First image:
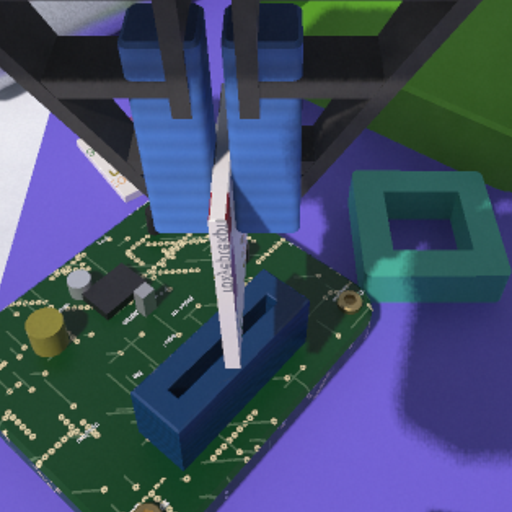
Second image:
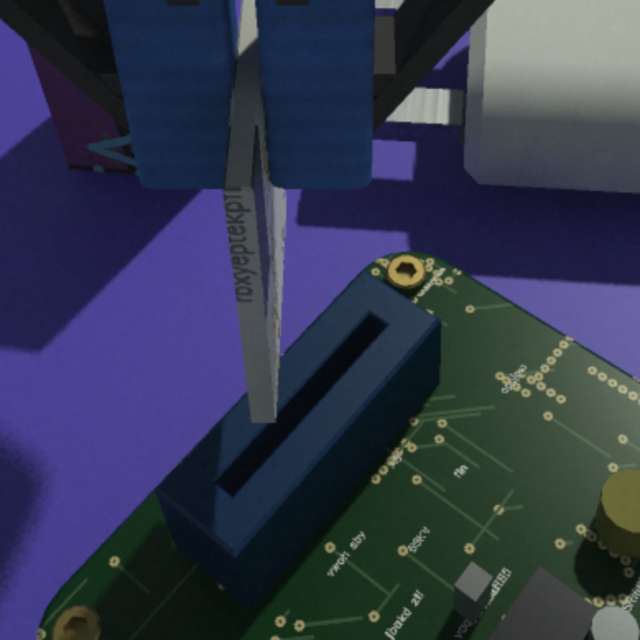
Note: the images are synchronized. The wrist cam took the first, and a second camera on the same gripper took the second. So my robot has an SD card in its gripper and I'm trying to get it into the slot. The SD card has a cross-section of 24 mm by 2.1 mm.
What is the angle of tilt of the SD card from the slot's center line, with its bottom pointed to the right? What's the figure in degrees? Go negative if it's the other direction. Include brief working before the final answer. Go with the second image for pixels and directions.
Bottom at (270, 307)
30 mm back along its center line: (250, 83)
If it were straight, that would be at (233, 88)
The difference has a component of 17.7 px to the right
At about 13.28 px/mm, that's 17.7 / 13.28 = 1.3 mm
Its tail end leans asin(1.3 / 30) = 2° that way, so its bottom points to the left
So: -2
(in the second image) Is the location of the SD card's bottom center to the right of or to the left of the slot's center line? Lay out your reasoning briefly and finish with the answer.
Bottom at (270, 307), slot at (304, 399)
Gap along the axis ≈ 14.8 mm
Pushed straight in, it lands at (283, 387)
Its miss has a component of 18.5 px to the left
Scale that way ≈ 9.77 px/mm
Offset = 18.5 / 9.77 = 1.9 mm
So: Left
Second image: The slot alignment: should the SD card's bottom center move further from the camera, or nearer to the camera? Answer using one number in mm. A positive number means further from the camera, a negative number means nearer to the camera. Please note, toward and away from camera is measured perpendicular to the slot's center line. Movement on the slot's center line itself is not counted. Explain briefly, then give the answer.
The second image: bottom at (270, 307), slot at (304, 399)
The first image: bottom at (237, 297), slot at (225, 342)
Let g be the gap along the axis, d the offset away from the second image's camera, and s the offset to the right in the second image
s ≈ -1.9 mm
In the second image it looks 8.8 mm out along the axis: 0.49 g + 0.87 d + 0.01 s = 8.8
In the first image it looks 6.5 mm out along the axis: 0.54 g - 0.84 d - 0.07 s = 6.5
Solving: g = 14.7 mm, d = 1.9 mm
So: -1.9
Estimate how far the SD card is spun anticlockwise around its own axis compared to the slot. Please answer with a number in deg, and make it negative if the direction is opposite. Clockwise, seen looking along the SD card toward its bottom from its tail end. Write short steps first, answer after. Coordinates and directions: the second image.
Across its bottom, its midline runs from (259, 307) to (281, 307)
Matched to the slot, that would run from (262, 302) to (278, 313)
So it's rolled about 39° anticlockwise
So: 39
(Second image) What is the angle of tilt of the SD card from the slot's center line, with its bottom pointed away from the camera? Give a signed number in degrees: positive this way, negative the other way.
-1
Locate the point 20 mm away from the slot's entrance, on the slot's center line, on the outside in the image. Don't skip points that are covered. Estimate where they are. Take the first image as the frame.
(222, 268)
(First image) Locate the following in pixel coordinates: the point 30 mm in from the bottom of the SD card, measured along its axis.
(224, 156)
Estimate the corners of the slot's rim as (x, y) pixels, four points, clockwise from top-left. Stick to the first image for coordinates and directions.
(167, 388), (266, 293), (277, 301), (178, 397)
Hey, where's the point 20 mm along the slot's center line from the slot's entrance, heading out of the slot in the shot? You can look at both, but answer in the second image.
(288, 289)
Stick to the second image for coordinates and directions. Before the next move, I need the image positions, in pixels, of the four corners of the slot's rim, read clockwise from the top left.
(369, 312), (387, 324), (232, 496), (213, 481)
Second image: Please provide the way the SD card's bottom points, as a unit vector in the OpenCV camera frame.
[0.00, 0.69, 0.72]
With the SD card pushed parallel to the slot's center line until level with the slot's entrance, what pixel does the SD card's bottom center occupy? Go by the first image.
(237, 350)
